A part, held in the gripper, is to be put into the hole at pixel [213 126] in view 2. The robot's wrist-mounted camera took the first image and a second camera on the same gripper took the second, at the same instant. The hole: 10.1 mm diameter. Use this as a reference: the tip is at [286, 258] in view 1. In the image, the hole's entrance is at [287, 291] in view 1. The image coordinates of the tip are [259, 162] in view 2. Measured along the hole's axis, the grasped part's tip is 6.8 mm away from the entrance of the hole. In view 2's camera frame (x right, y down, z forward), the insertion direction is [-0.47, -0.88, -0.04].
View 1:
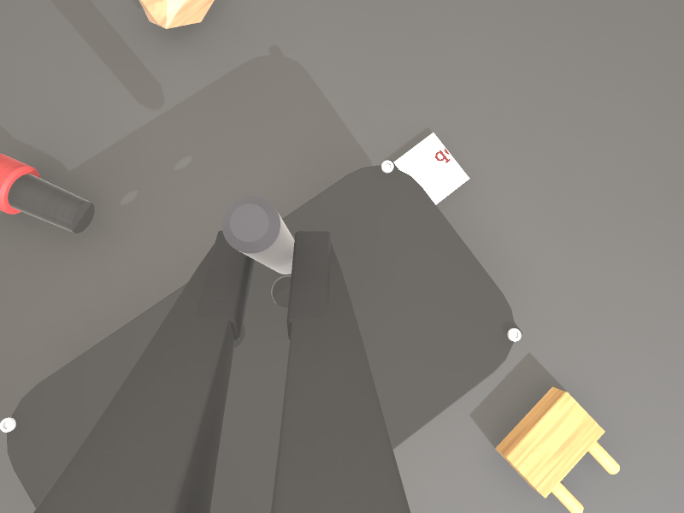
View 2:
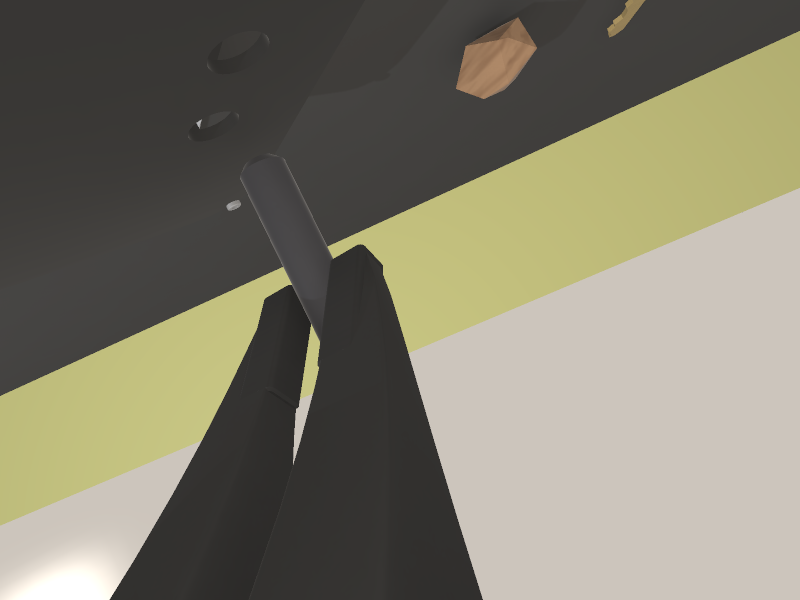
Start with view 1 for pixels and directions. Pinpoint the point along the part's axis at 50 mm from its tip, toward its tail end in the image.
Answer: [260, 233]

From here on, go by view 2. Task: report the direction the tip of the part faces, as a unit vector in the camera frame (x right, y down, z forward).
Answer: [-0.44, -0.90, 0.02]

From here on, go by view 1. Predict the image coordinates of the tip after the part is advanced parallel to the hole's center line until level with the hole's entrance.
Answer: [288, 261]

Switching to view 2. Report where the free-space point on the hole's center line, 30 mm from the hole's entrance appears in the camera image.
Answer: [289, 269]

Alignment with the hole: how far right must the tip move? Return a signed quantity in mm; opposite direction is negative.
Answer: -4.5

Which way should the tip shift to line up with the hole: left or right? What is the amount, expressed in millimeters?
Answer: Left, 4.5 mm

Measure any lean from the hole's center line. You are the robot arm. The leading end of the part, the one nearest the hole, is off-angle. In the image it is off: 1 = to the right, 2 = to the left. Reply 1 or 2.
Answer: 1

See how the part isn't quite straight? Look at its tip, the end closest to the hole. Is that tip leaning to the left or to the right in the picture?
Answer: Right

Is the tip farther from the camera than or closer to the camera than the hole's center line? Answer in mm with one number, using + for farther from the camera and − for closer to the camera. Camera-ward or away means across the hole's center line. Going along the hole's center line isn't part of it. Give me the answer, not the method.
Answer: +8.2

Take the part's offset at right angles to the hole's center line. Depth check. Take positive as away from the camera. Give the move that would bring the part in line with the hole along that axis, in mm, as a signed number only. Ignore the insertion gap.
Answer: -8.2

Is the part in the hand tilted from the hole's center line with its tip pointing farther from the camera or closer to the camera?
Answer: Farther

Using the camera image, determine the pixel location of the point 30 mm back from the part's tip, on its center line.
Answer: [323, 293]

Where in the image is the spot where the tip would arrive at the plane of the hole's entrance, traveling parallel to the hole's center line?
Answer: [243, 132]
